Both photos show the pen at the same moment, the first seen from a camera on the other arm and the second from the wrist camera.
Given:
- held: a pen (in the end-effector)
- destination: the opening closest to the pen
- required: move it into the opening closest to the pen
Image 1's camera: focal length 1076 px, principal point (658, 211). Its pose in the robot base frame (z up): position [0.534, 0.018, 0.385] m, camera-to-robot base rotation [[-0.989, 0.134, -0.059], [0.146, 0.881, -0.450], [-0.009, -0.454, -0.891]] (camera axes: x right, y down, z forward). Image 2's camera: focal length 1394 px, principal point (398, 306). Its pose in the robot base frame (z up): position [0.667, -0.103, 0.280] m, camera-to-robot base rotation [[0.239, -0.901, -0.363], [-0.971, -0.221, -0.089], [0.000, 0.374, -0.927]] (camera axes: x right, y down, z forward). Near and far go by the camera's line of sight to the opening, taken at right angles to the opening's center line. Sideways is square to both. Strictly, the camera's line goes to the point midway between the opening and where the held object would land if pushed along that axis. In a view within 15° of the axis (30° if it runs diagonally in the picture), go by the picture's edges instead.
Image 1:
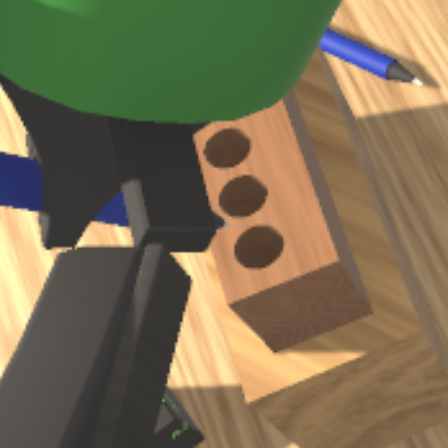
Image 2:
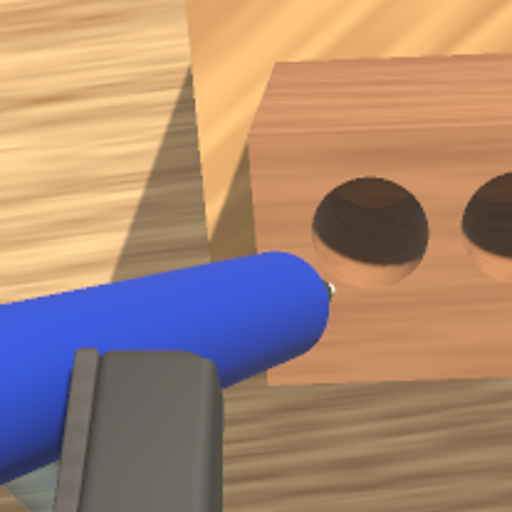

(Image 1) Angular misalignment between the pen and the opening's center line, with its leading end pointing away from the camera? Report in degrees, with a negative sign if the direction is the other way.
9
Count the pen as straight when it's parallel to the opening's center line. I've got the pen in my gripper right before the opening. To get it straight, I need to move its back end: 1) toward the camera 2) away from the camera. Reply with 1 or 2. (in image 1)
2
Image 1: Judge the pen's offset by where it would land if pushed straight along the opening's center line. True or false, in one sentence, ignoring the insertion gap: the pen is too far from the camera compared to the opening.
False, it is not too far from the camera.
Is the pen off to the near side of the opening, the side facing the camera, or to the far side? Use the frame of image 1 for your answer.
near
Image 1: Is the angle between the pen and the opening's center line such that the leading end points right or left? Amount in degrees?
19 deg right
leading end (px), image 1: (227, 224)
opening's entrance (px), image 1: (259, 246)
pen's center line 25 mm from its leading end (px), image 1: (163, 211)
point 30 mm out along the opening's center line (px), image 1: (214, 191)
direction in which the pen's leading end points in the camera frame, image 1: [0.15, 0.12, 0.98]
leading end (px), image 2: (330, 289)
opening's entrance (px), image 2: (370, 233)
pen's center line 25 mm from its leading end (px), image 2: (229, 320)
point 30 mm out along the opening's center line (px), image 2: (363, 346)
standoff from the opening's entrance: 2.0 cm
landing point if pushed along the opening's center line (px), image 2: (338, 221)
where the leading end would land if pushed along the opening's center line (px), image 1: (256, 259)
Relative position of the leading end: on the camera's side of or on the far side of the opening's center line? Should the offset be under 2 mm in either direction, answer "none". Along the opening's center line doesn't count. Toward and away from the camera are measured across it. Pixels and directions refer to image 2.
none
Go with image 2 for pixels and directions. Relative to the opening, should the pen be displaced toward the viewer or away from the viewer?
Away from the viewer
